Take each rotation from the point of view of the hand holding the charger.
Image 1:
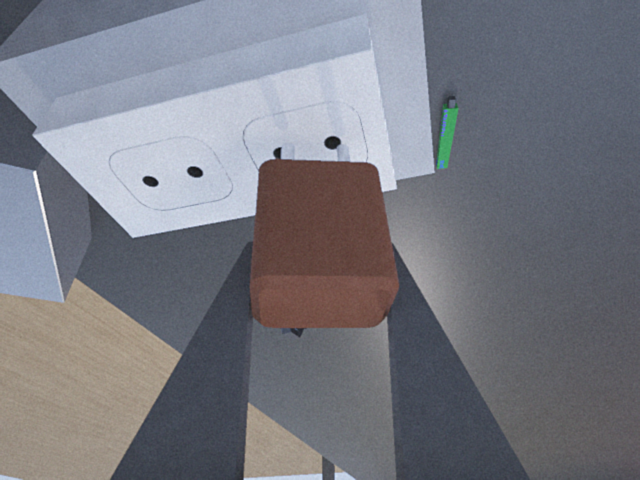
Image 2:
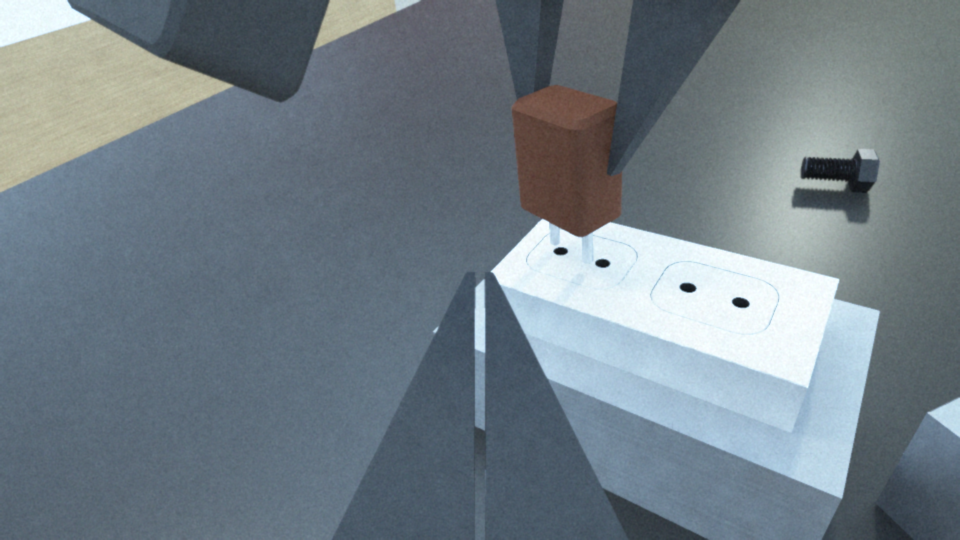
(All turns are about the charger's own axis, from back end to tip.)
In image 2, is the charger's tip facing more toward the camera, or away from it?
Away
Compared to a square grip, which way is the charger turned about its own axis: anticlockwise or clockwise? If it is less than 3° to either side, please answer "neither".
Clockwise
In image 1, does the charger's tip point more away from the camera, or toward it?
Away
